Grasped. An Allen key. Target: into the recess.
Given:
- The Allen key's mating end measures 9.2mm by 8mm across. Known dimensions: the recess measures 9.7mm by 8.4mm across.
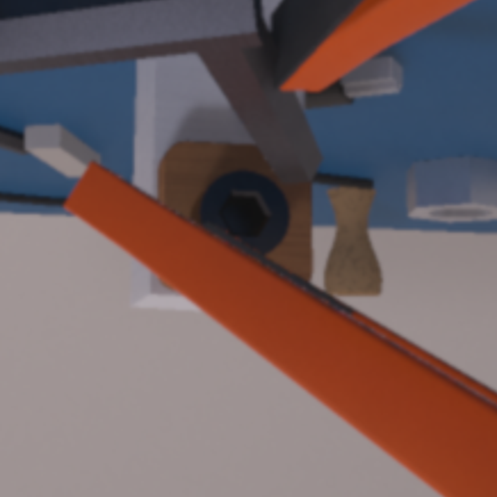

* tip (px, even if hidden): (295, 161)
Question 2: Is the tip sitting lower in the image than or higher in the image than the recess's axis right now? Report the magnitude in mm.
higher, 1.1 mm
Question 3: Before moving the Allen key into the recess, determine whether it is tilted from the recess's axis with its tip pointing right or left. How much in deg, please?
right, 22 degrees
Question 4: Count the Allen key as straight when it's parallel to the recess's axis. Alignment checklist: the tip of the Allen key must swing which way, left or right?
left
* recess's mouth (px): (244, 213)
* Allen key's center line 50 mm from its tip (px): (252, 80)
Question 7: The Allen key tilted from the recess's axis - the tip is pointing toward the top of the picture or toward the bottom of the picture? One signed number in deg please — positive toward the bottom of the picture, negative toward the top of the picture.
1
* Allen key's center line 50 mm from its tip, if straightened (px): (407, 75)
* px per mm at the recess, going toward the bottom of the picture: 4.5
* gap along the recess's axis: 48.3 mm
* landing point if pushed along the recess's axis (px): (233, 208)
